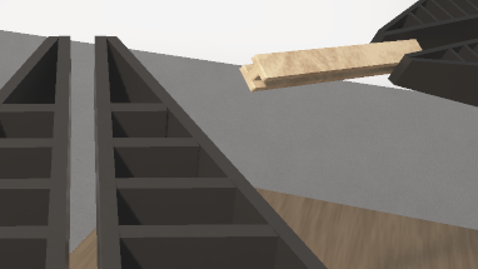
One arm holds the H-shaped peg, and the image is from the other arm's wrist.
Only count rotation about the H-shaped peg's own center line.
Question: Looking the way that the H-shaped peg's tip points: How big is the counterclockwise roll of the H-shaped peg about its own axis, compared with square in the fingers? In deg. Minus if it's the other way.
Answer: 17.0
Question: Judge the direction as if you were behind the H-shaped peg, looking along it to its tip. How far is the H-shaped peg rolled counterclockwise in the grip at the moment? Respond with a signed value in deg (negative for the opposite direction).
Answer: 17.0
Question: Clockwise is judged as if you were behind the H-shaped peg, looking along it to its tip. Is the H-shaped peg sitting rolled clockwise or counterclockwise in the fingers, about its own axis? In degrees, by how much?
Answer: Counterclockwise, 17.0°
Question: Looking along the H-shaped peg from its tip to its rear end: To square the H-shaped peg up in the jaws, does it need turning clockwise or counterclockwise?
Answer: Counterclockwise
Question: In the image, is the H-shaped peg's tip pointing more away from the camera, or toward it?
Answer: Toward
